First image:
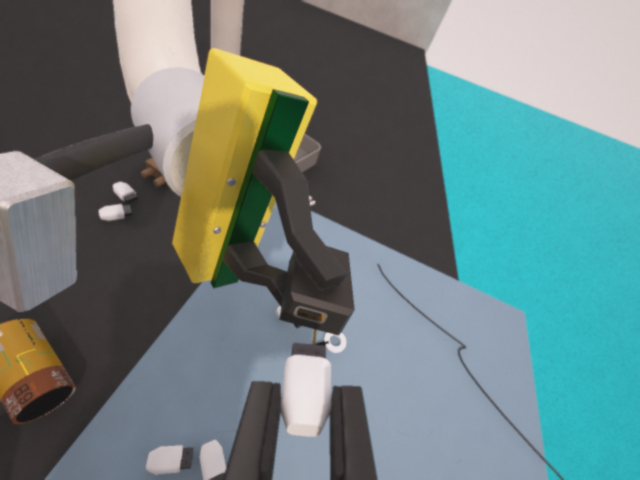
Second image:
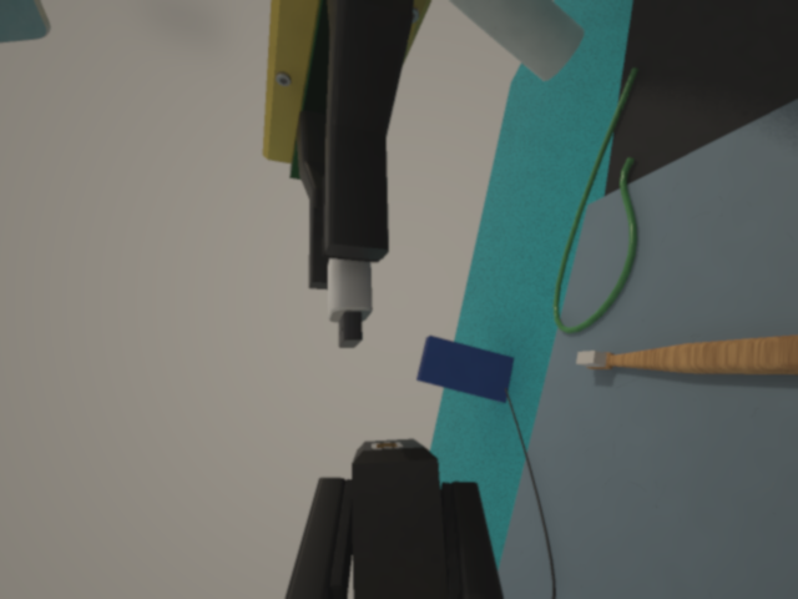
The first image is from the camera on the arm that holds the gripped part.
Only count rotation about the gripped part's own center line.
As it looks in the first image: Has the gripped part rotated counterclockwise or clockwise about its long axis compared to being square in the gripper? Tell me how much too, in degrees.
Clockwise, 5°
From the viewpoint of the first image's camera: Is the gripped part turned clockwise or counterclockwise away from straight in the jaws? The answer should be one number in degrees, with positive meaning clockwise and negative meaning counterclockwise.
5
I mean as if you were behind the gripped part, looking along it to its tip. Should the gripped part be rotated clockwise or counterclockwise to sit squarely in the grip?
Counterclockwise
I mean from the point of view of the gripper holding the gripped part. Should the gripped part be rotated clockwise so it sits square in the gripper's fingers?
No
